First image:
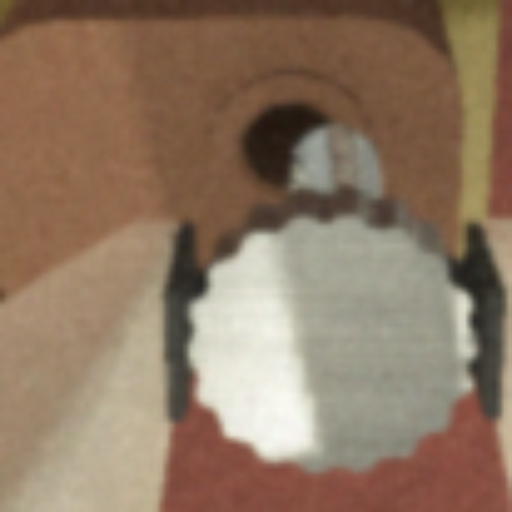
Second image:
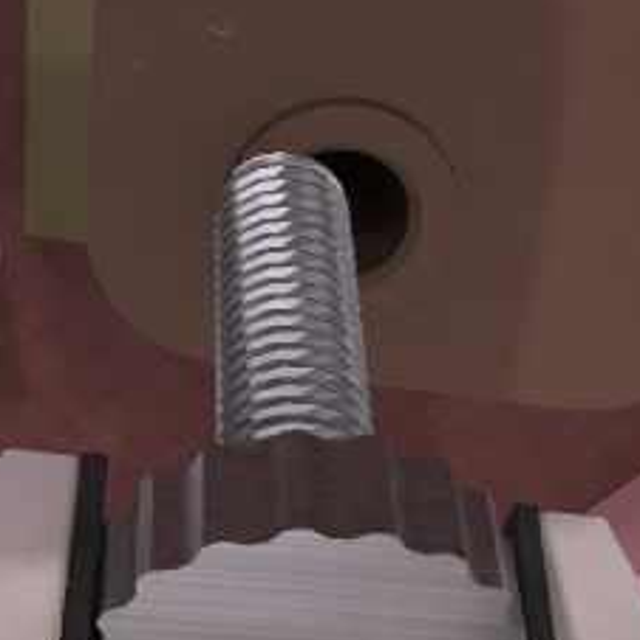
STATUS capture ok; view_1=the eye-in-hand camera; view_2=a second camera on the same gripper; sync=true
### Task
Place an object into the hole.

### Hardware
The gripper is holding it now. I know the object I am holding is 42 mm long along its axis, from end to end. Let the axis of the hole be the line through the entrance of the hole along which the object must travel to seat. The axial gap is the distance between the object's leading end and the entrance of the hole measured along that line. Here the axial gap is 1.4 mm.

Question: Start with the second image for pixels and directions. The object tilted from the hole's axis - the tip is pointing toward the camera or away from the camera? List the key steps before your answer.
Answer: If it were straight, the object would be seen about 29° from end-on
It's seen about 35° from end-on
Its back end leans 35 - 29 = 6° away from the camera, so its tip points toward the camera
So: Toward

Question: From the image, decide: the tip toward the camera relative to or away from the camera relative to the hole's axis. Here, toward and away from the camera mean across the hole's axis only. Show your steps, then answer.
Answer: The second image: tip at (282, 208), hole at (340, 223)
The first image: tip at (334, 166), hole at (292, 150)
Let g be the gap along the axis, d the offset away from the second image's camera, and s the offset to the right in the second image
s ≈ -4.2 mm
In the second image it looks -1.6 mm out along the axis: 0.49 g + 0.87 d + 0.04 s = -1.6
In the first image it looks 1.6 mm out along the axis: 0.44 g - 0.86 d + 0.26 s = 1.6
Solving: g = 1.4 mm, d = -2.4 mm
So: Toward
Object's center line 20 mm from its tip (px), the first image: (333, 239)
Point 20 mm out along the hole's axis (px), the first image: (290, 240)
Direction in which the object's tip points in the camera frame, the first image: [0.02, -0.36, 0.93]
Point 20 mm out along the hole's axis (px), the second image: (357, 380)
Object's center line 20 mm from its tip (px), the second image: (292, 394)
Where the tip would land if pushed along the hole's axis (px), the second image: (281, 199)
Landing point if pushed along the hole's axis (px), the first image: (334, 160)

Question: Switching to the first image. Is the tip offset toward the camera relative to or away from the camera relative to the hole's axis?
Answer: Away

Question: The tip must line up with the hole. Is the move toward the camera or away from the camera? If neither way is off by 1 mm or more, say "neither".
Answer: Toward
